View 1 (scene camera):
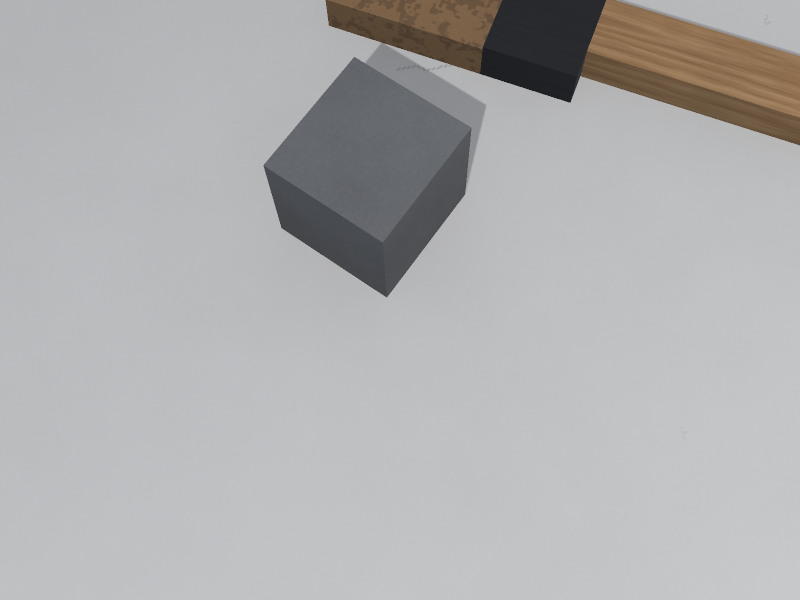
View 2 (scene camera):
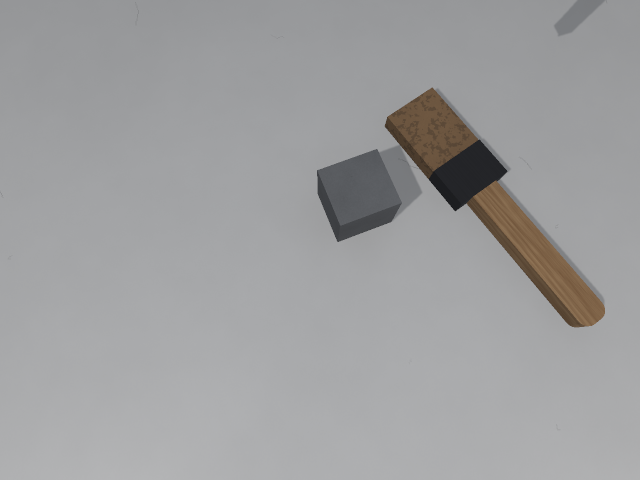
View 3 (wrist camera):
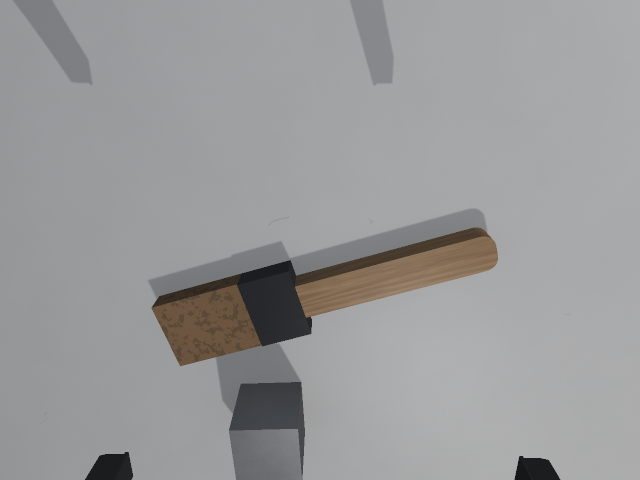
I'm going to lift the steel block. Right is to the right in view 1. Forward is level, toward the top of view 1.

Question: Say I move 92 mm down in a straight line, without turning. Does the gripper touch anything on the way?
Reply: No
